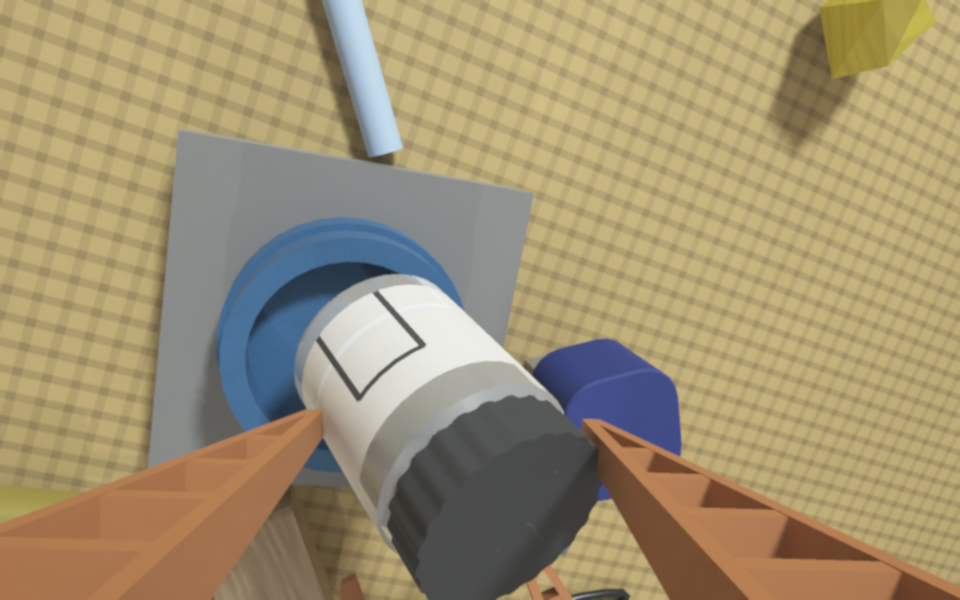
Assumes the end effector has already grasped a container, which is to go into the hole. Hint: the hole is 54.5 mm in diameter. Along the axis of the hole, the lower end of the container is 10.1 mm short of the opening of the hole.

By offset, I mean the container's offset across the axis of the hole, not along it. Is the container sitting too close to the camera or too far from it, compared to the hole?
Too close

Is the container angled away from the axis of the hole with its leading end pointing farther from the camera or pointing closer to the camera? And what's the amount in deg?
19 deg closer

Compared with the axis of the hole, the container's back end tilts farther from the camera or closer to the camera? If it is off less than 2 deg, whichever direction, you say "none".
farther

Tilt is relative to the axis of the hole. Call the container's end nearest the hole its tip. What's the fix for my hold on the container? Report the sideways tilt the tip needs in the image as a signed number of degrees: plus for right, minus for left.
13°

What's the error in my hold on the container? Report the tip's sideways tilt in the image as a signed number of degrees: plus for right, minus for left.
-13°

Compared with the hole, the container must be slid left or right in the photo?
Left

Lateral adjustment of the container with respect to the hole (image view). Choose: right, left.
Left
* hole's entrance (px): [350, 360]
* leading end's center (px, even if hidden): [377, 349]
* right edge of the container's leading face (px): [445, 317]
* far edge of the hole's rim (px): [376, 446]
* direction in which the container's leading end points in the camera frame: [-0.52, -0.46, 0.72]
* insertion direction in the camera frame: [-0.26, -0.25, 0.93]
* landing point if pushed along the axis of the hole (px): [373, 337]
